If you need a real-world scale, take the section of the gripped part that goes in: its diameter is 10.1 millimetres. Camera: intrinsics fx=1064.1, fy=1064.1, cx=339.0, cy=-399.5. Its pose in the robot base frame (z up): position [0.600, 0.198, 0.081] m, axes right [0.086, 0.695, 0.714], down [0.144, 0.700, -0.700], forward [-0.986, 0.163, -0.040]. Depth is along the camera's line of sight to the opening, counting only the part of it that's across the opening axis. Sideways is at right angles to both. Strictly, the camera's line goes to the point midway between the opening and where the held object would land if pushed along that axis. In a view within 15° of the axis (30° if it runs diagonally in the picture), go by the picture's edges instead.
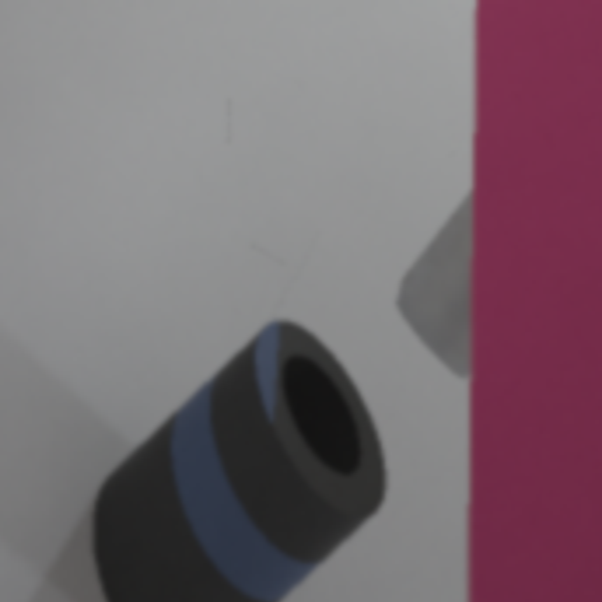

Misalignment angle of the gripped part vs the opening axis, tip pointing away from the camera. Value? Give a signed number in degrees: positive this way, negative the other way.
-14
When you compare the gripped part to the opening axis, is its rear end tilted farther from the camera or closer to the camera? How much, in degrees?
14° farther
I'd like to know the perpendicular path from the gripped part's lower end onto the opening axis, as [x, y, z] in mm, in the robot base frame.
[-2.6, -0.1, 0.0]
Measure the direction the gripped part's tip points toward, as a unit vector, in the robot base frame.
[0.28, -0.03, -0.96]
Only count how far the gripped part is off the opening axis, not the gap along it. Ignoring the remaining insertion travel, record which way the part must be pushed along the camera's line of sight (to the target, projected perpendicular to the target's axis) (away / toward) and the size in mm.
Away, 2.0 mm
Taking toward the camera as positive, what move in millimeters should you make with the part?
-2.0 mm
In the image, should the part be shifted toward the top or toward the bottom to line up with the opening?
Toward the top
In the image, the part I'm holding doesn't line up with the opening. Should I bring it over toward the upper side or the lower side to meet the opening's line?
upper
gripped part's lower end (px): (429, 339)
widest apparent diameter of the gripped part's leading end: 101 px
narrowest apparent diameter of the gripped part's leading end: 14 px
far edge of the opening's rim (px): (342, 393)
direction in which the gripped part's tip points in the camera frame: [-0.68, 0.69, -0.24]
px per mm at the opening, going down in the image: 12.2
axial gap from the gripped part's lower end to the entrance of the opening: 13.7 mm
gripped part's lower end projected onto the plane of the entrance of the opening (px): (324, 437)
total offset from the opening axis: 2.6 mm
